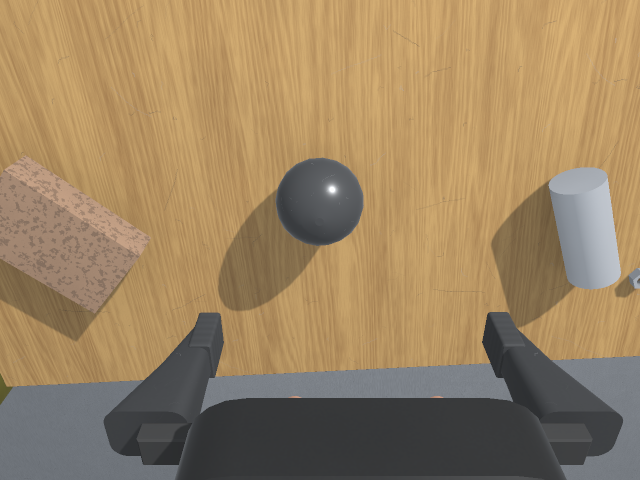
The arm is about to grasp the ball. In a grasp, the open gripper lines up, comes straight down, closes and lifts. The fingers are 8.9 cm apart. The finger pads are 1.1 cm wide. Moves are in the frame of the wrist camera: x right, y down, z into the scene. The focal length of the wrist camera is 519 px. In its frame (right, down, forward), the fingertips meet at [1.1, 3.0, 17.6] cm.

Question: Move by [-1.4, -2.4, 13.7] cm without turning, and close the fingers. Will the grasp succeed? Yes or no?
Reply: No

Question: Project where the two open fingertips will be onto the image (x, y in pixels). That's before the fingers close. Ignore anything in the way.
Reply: [242, 250] and [390, 250]

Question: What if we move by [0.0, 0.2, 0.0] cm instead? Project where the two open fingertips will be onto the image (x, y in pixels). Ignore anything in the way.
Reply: [222, 334] and [484, 334]

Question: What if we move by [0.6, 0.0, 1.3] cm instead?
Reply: [246, 322] and [490, 322]

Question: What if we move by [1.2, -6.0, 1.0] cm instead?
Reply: [260, 157] and [508, 156]

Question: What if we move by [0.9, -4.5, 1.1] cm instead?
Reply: [253, 198] and [500, 197]

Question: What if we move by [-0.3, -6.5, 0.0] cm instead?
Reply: [214, 138] and [476, 137]

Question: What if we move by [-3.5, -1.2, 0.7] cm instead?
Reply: [128, 289] and [379, 288]

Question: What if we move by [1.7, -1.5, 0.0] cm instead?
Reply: [272, 284] and [533, 284]

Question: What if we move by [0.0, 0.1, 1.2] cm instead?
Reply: [228, 324] and [473, 323]
